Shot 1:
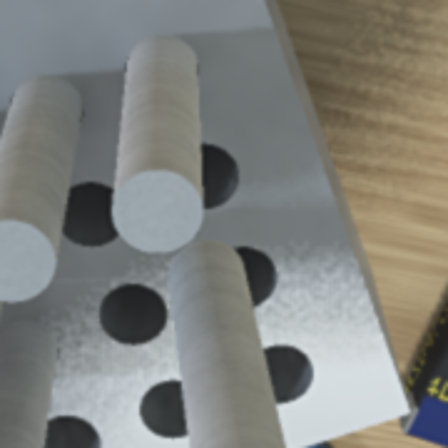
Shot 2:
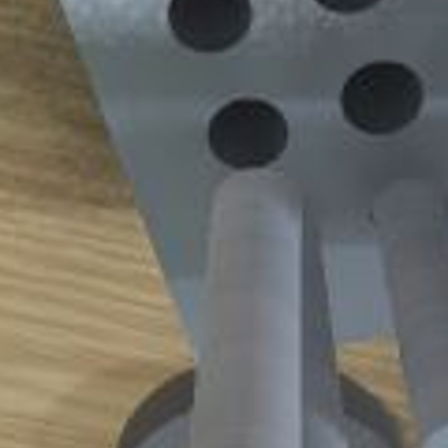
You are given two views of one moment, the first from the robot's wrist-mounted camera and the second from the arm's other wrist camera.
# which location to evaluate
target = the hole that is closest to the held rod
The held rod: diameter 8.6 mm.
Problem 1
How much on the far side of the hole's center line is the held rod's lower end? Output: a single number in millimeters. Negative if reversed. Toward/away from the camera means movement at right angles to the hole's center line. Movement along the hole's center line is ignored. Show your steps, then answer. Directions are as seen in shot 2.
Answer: Shot 2: leading end at (257, 206), hole at (247, 134)
Shot 1: leading end at (206, 275), hole at (203, 176)
Let g be the gap along the axis, d the offset away from shot 2's camera, and s the offset to the right in shot 2
s ≈ 0.5 mm
In shot 2 it looks 7.0 mm out along the axis: 0.47 g + 0.88 d = 7.0
In shot 1 it looks 11.0 mm out along the axis: 0.38 g - 0.92 d + 0.09 s = 11.0
Solving: g = 21.0 mm, d = -3.2 mm
Answer: -3.2
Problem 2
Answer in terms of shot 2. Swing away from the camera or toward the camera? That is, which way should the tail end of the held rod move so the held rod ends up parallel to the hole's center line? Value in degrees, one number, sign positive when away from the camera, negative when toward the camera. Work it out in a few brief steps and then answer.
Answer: Leading end at (257, 206)
30 mm back along its center line: (247, 393)
If it were straight, that would be at (270, 395)
The difference has a component of 2.4 px toward the camera
At about 9.76 px/mm, that's 2.4 / 9.76 = 0.2 mm
Its tail end leans asin(0.2 / 30) = 0° that way
Answer: 0
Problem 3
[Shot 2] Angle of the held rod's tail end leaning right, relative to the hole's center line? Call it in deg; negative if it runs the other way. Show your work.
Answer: Leading end at (257, 206)
30 mm back along its center line: (247, 393)
If it were straight, that would be at (270, 395)
The difference has a component of 22.9 px left
At about 12.38 px/mm, that's 22.9 / 12.38 = 1.8 mm
Its tail end leans asin(1.8 / 30) = 3° that way, so its leading end points right
Answer: -3
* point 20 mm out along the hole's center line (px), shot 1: (206, 244)
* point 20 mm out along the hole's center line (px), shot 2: (254, 229)
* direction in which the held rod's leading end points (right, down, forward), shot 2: [0.12, -0.56, 0.82]
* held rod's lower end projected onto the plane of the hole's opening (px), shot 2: (250, 108)
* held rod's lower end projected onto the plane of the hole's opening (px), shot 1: (203, 201)
